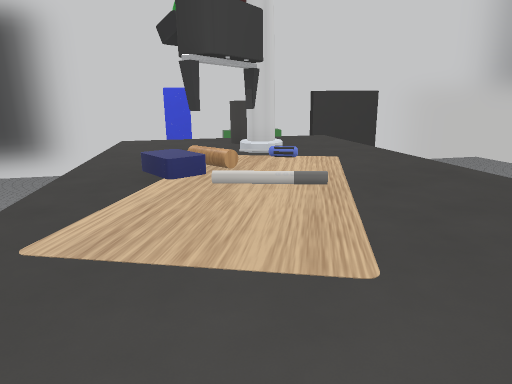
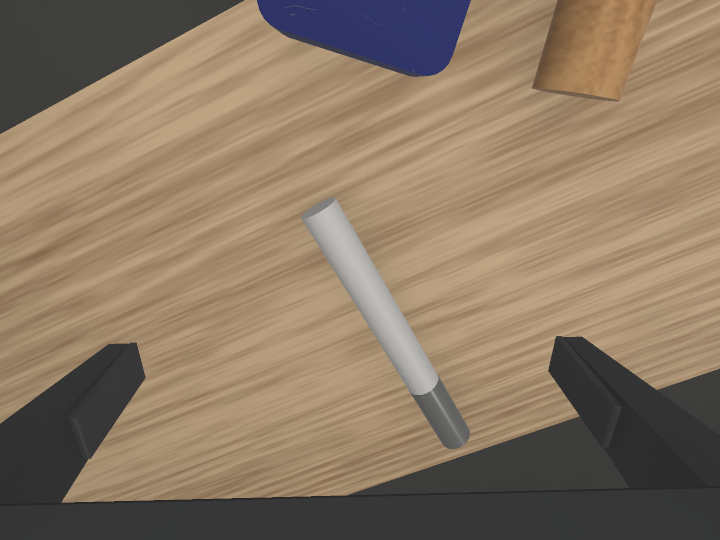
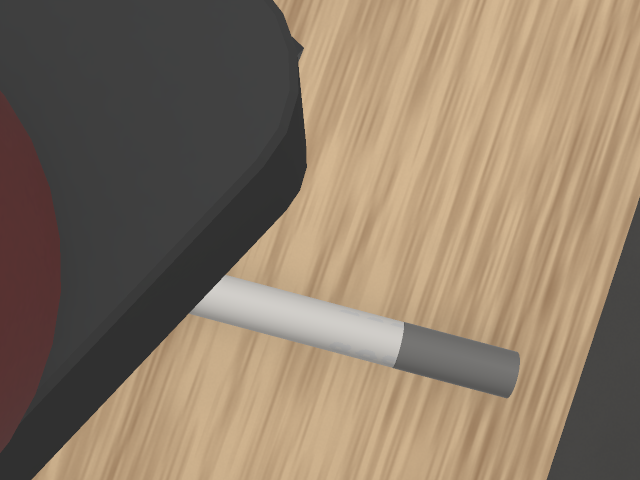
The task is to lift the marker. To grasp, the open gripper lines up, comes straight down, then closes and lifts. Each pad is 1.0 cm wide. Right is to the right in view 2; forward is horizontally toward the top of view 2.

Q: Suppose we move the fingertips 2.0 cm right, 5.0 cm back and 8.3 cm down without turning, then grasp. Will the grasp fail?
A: No.

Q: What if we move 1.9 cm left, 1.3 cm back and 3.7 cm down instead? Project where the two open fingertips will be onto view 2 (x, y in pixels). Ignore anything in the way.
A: (140, 323) and (436, 319)

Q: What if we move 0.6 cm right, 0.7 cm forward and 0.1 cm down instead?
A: (164, 332) and (580, 326)
